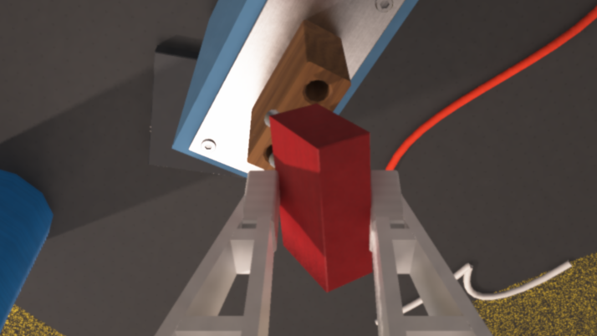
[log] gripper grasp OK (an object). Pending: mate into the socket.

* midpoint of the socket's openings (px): (296, 124)
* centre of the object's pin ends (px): (276, 158)
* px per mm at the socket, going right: 3.5
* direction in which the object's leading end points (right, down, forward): [-0.51, -0.35, 0.79]
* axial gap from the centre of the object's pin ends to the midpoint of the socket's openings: 10.2 mm
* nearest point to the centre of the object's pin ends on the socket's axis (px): (297, 145)
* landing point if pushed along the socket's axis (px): (277, 137)
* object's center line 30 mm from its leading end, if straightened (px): (275, 237)
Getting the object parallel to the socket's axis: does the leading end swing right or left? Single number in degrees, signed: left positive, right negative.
-27
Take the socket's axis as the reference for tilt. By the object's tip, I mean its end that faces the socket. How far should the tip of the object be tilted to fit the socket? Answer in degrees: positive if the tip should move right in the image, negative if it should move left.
+27°
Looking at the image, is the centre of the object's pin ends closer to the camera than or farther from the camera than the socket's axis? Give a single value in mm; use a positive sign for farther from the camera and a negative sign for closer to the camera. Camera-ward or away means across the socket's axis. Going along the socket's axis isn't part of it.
+4.5
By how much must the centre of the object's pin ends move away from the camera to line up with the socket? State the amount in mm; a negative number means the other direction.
-4.5
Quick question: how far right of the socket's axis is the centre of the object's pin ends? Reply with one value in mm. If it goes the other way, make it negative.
-5.7
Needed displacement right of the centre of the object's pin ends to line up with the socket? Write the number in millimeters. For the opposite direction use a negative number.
+5.7
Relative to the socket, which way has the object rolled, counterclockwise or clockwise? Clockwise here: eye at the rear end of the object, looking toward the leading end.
counterclockwise
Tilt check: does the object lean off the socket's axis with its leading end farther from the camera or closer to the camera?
farther
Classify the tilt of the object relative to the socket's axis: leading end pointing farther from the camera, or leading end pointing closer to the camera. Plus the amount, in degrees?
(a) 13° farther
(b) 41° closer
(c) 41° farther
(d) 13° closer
a
